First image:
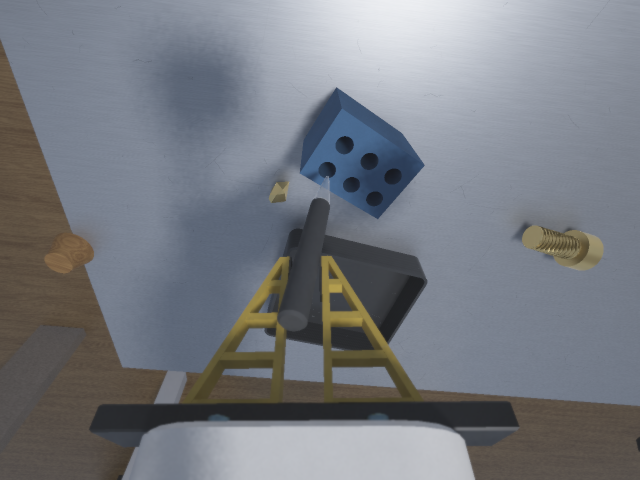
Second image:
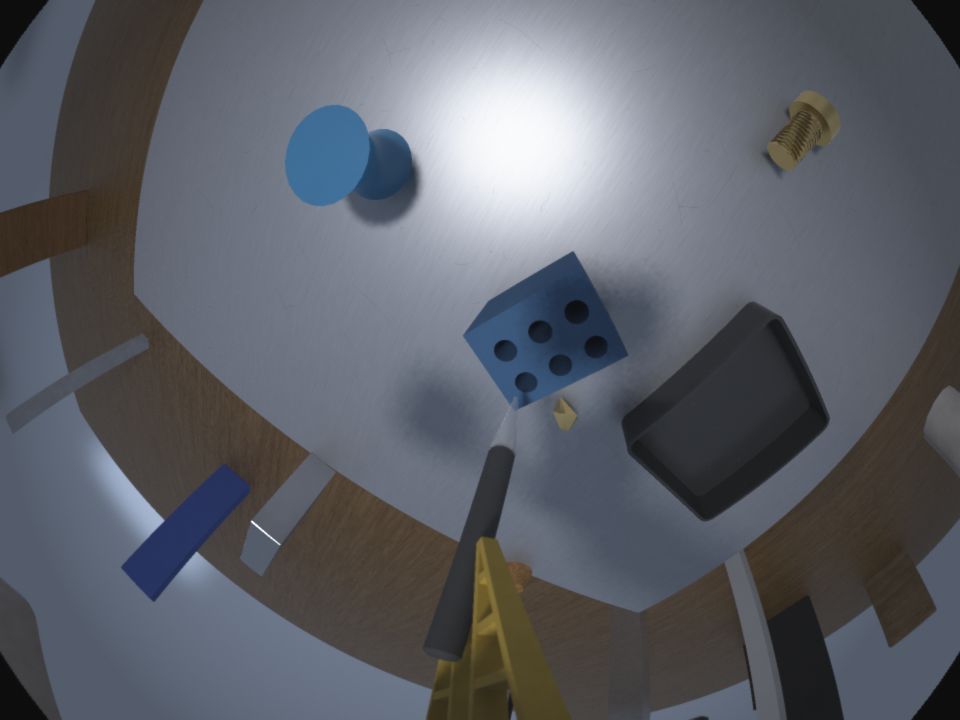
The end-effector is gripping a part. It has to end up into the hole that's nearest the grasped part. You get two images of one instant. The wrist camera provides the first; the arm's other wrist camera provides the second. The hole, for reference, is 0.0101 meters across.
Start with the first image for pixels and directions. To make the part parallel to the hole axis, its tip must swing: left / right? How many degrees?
left, 7 degrees

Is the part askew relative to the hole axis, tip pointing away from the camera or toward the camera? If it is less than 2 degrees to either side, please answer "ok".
ok

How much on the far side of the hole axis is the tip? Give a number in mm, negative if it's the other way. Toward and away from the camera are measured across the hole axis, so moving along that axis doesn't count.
-2.7

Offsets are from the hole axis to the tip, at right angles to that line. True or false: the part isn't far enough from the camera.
True
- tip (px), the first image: (327, 177)
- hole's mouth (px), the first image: (327, 170)
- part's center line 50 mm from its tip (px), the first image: (314, 230)
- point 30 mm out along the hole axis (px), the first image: (328, 194)
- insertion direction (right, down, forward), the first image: [0.02, -0.56, 0.83]
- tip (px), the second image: (516, 398)
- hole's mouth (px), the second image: (526, 382)
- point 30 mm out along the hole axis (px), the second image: (518, 420)
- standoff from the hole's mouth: 15.9 mm
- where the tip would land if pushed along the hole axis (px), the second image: (520, 380)
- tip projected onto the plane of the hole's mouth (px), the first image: (326, 165)

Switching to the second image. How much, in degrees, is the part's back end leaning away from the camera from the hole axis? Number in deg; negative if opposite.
7
